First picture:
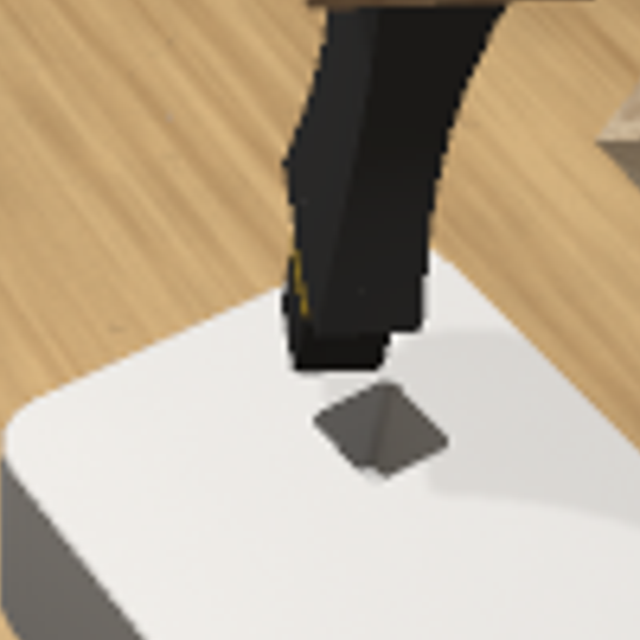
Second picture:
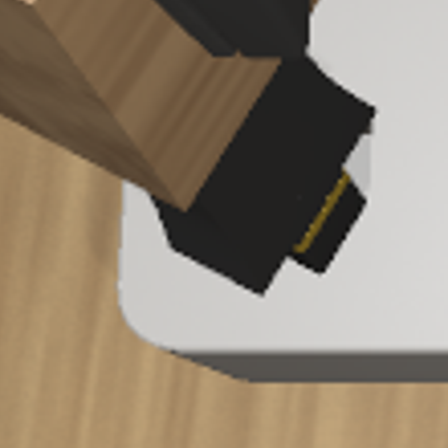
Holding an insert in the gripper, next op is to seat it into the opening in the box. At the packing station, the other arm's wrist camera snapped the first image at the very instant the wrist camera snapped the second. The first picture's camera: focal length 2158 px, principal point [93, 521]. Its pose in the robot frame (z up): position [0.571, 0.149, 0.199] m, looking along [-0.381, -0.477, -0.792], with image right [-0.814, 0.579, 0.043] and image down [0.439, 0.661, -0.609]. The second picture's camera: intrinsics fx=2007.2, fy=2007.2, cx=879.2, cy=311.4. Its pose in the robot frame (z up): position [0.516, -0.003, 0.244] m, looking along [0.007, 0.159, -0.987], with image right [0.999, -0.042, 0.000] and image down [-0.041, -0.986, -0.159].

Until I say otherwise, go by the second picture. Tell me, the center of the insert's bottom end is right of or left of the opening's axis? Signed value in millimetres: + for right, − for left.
0.7
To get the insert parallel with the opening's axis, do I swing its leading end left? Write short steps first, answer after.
Leading end at [308, 218]
50 mm back along its center line: [171, 52]
If it were straight, that would be at [136, 93]
The difference has a component of 32.1 px right
At about 12.19 px/mm, that's 32.1 / 12.19 = 2.6 mm
Its rear end leans asin(2.6 / 50) = 3° that way, so its leading end points left
Answer: no
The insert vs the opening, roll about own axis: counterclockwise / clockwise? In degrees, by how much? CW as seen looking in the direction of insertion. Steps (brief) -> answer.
Across its leading end, its midline runs from [285, 255] to [330, 182]
Matched to the opening, that would run from [305, 259] to [310, 177]
So it's rolled about 28° clockwise
Answer: clockwise, 28°
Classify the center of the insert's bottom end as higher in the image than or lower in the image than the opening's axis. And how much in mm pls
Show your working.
Leading end at [308, 218], opening at [321, 149]
Gap along the axis ≈ 6.2 mm
Pushed straight in, it lands at [324, 230]
Its miss has a component of 81.2 px down in the image
Scale that way ≈ 8.91 px/mm
Offset = 81.2 / 8.91 = 9.1 mm
Answer: lower, 9.1 mm
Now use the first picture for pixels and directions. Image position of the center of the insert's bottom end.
[331, 336]
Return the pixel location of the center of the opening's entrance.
[381, 430]
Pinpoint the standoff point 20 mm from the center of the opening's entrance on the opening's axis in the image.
[411, 298]
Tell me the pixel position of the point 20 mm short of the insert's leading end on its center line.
[358, 209]
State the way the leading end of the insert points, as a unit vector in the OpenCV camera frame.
[-0.04, 0.54, 0.84]
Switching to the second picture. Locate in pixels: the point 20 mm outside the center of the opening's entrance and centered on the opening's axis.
[267, 101]
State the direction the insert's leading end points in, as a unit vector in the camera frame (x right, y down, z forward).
[-0.05, 0.23, 0.97]
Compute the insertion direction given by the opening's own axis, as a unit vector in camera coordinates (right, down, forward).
[0.00, 0.16, 0.99]
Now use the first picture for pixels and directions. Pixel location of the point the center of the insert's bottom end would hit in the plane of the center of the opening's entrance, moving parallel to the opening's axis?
[323, 376]
